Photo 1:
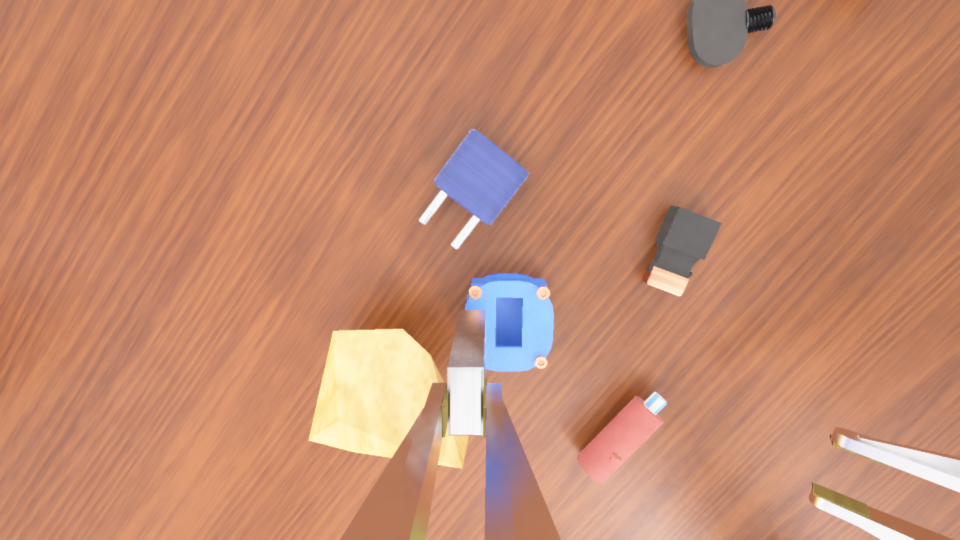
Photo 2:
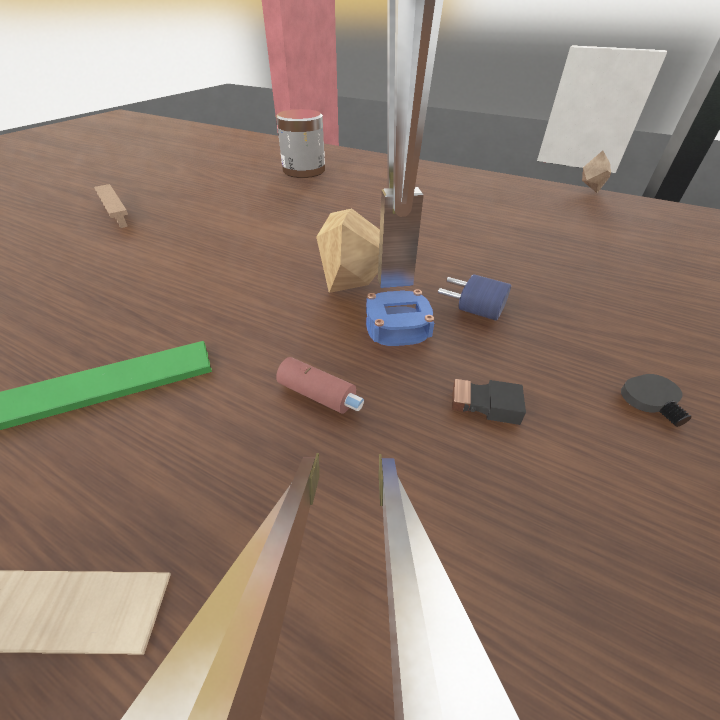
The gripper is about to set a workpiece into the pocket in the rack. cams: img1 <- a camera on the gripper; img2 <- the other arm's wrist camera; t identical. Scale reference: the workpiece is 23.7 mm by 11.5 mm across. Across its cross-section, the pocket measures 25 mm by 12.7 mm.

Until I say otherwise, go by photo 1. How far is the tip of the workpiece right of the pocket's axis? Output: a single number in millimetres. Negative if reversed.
-17
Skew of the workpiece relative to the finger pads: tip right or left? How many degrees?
0°
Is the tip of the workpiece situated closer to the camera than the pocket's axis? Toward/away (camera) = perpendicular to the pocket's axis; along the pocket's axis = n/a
no
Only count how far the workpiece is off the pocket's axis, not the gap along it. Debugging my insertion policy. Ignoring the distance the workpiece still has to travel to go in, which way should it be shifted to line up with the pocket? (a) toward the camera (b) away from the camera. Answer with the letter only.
a
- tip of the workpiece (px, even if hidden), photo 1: [472, 334]
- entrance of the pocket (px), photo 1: [509, 322]
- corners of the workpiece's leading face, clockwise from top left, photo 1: [462, 311], [483, 311], [483, 356], [462, 356]
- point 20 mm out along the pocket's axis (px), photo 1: [511, 337]
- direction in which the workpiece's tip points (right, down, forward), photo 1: [0.02, -0.20, 0.98]
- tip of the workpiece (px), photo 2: [395, 283]
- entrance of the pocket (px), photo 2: [402, 307]
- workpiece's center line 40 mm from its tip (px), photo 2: [399, 230]
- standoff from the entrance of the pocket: 10 mm
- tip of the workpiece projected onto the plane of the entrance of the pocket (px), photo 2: [394, 294]
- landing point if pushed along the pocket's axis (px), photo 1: [473, 327]
